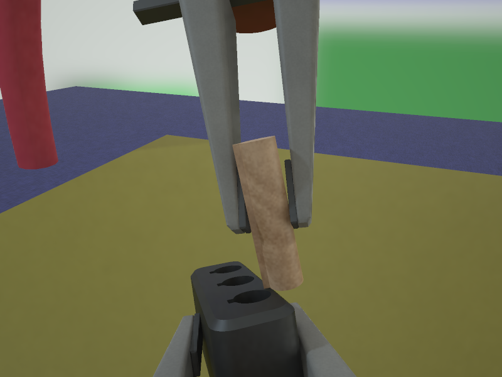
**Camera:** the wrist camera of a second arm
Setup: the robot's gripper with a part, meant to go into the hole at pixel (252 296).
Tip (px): (286, 282)
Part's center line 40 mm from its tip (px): (262, 167)
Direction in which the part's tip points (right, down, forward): [0.21, 0.96, 0.18]
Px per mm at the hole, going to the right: 3.1
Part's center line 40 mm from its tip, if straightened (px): (269, 165)
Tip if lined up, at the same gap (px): (251, 292)
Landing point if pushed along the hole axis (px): (286, 285)
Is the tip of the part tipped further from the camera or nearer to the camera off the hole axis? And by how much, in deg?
Further, 9.2°
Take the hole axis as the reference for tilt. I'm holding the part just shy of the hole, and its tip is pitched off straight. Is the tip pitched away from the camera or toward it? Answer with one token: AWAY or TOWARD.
AWAY
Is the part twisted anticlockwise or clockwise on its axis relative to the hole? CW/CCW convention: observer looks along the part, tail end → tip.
Clockwise
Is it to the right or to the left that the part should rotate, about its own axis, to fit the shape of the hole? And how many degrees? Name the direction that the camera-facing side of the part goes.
Right, 15.2°
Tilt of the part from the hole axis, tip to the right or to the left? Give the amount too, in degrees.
Right, 3.9°
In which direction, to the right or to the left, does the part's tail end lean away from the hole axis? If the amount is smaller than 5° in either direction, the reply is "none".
none
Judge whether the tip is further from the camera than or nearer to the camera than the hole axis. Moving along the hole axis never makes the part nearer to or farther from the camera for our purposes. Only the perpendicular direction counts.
Further
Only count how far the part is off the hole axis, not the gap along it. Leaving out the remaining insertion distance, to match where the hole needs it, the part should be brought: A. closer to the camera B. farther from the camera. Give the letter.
A
